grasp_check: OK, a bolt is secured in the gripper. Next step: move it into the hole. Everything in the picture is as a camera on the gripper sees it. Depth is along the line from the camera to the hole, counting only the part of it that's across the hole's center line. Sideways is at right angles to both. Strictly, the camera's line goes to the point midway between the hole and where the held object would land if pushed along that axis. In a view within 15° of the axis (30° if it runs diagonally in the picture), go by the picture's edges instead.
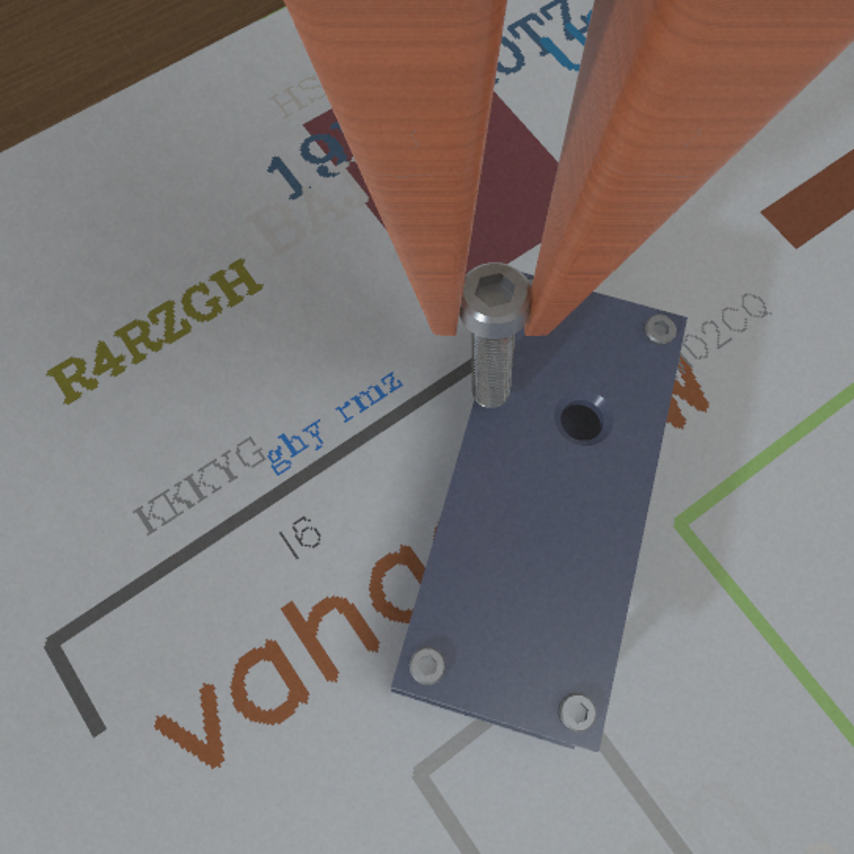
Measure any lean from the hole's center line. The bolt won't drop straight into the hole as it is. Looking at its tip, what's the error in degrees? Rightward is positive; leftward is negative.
+7.2°
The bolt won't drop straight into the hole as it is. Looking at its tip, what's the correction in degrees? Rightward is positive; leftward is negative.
-7.2°
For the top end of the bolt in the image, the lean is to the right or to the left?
left
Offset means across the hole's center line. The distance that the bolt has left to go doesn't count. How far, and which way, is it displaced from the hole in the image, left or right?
20 mm left
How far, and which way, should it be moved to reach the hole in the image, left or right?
20 mm right
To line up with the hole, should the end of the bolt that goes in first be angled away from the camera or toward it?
away
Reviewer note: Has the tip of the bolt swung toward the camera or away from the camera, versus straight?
The tip has swung 3.3° toward the camera.
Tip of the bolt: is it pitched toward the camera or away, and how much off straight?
Toward, 3.3°
